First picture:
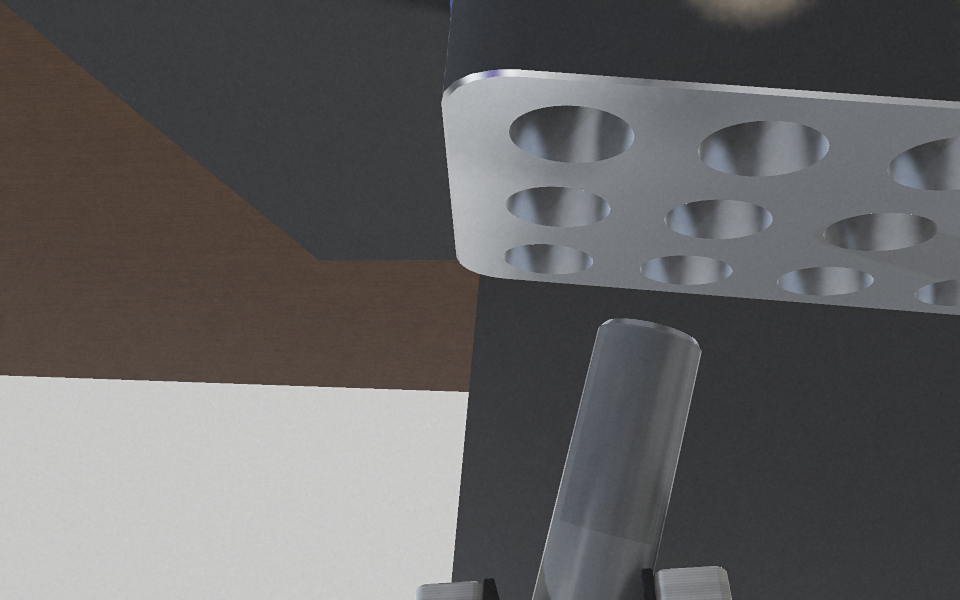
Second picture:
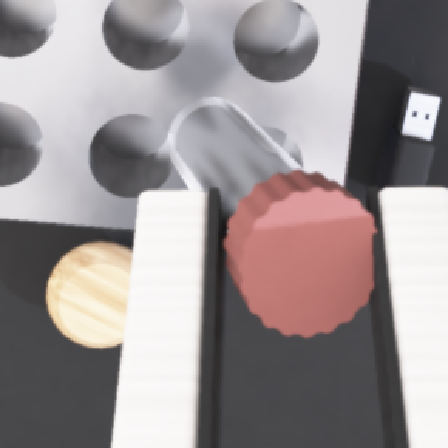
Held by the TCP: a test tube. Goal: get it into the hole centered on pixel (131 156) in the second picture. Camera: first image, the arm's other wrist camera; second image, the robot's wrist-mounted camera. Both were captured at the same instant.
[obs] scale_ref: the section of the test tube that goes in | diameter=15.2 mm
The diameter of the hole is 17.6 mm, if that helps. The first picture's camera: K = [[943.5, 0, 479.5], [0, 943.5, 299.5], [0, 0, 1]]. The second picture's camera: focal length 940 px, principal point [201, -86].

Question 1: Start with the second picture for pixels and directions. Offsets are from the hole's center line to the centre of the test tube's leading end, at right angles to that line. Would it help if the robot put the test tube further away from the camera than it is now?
Yes

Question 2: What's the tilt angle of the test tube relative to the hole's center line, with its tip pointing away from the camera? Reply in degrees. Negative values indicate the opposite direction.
0

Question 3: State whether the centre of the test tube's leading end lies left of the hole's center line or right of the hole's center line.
Right
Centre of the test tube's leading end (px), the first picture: [650, 334]
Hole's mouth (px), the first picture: [762, 150]
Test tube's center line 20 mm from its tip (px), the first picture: [619, 468]
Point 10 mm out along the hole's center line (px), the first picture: [762, 216]
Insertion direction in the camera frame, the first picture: [0.09, -0.96, 0.28]
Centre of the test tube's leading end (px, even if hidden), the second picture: [208, 138]
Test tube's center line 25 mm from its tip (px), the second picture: [248, 186]
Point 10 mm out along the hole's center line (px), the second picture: [131, 173]
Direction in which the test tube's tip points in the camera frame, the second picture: [-0.24, -0.07, 0.97]
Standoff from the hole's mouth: 24.4 mm
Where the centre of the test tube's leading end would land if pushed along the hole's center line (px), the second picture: [199, 99]
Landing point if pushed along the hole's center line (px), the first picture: [656, 181]
